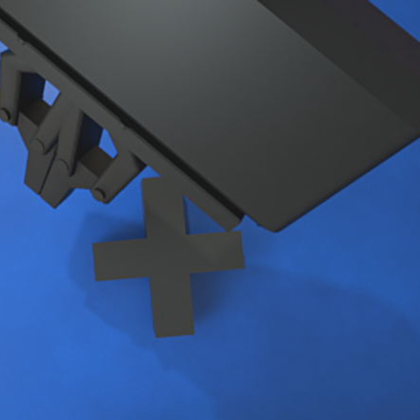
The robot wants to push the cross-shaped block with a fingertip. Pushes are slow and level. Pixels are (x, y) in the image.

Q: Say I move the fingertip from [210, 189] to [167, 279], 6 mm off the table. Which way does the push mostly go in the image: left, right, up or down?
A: down

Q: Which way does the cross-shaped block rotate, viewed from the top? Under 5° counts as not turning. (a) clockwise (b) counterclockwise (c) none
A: a
